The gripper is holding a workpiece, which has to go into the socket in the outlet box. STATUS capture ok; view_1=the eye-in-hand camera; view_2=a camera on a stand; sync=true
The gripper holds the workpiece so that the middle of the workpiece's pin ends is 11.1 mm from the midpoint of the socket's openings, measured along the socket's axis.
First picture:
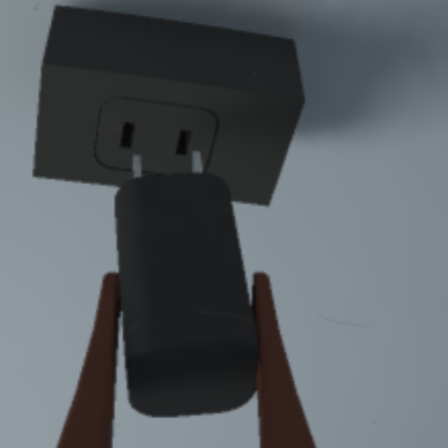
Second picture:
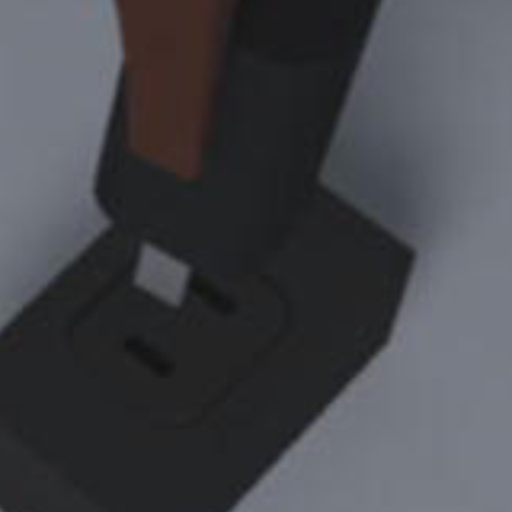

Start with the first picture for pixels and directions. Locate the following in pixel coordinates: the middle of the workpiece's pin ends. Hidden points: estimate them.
(166,163)

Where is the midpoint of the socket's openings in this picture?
(155,139)

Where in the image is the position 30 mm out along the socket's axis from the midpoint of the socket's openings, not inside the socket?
(152,233)

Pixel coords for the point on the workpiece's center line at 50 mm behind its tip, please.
(189,355)

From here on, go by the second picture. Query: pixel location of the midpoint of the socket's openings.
(180,324)

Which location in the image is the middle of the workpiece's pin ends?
(181,258)

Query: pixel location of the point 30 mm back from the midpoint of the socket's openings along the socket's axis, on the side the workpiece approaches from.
(201,203)

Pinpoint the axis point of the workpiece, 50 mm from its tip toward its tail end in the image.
(256,8)

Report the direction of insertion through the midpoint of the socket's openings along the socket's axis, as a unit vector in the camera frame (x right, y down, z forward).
[0.00, 0.60, 0.80]

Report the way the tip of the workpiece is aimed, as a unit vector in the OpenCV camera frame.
[-0.08, 0.64, 0.76]

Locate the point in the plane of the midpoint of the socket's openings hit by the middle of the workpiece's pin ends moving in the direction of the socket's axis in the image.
(174,302)

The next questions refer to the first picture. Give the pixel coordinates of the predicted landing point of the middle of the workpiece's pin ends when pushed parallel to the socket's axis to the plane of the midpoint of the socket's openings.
(167,131)

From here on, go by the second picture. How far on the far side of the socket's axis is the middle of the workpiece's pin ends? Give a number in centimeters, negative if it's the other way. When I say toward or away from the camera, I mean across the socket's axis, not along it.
0.3

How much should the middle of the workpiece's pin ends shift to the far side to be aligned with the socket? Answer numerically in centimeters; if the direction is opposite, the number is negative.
-0.3

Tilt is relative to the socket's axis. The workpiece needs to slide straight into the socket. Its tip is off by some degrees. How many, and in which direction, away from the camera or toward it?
4.4 degrees, toward the camera.

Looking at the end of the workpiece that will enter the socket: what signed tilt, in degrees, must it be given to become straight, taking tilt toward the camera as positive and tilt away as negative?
-4.4°

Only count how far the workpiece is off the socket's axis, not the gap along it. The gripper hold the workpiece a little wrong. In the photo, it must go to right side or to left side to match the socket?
Right side

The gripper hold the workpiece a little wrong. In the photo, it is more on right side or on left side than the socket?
Left side

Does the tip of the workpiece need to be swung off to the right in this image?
Yes.

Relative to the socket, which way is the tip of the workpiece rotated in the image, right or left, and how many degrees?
Left, 4.2 degrees

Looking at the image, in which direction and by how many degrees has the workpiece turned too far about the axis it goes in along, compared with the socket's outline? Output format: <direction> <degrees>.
counterclockwise 10.1

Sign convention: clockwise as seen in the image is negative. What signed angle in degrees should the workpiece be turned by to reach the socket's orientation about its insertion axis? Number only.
-10.1
